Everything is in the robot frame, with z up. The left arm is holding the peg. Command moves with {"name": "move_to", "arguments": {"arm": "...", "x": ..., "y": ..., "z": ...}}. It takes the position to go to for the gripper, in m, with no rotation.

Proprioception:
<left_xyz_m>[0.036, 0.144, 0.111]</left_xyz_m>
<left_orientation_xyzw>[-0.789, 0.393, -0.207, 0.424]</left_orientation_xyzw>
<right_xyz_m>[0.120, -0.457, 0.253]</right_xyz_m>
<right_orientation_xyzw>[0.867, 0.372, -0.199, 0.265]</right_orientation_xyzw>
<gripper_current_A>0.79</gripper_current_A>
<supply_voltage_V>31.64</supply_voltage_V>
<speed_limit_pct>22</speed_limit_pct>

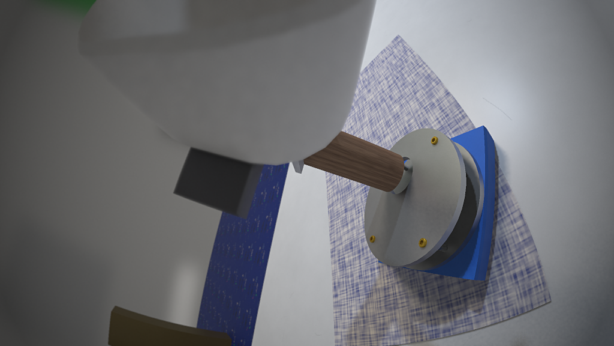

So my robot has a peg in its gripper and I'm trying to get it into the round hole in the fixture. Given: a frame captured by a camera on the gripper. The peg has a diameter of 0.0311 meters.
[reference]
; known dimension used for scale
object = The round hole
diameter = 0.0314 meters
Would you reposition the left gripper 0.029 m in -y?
{"name": "move_to", "arguments": {"arm": "left", "x": 0.036, "y": 0.115, "z": 0.111}}
